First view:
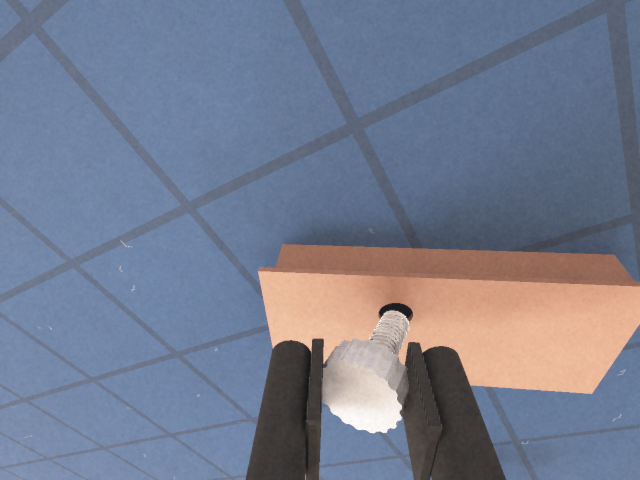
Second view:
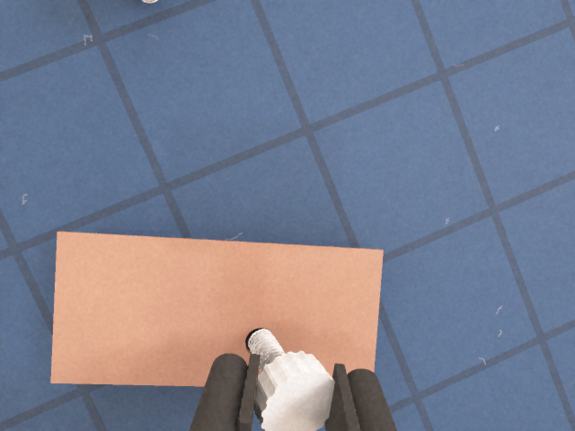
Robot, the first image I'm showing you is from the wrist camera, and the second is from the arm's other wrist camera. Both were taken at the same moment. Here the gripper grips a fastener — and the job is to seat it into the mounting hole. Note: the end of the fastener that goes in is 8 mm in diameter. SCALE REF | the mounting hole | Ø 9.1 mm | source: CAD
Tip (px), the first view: (395, 322)
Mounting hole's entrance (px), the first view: (395, 314)
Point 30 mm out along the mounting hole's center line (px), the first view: (401, 425)
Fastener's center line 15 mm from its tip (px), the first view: (376, 359)
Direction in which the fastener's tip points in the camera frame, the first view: [0.45, -0.41, 0.80]
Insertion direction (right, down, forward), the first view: [0.11, -0.61, 0.79]
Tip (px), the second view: (260, 340)
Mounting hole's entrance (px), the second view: (260, 342)
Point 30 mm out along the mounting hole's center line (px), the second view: (261, 399)
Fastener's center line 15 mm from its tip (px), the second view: (280, 373)
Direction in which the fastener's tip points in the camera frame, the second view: [-0.40, -0.24, 0.88]
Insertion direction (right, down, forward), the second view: [-0.08, -0.04, 1.00]
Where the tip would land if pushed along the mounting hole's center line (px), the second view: (260, 338)
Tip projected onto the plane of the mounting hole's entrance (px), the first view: (395, 318)
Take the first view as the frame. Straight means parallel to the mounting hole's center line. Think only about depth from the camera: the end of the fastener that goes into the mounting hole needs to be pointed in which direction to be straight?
Toward the camera
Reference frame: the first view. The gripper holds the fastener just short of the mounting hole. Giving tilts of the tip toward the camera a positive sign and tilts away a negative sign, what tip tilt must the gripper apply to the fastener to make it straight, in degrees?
+13.2°
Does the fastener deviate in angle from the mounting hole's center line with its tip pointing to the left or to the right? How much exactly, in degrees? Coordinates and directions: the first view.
18.6° right
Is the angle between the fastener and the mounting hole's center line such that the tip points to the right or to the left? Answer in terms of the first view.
Right
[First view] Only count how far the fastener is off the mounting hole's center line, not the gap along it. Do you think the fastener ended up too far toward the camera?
No
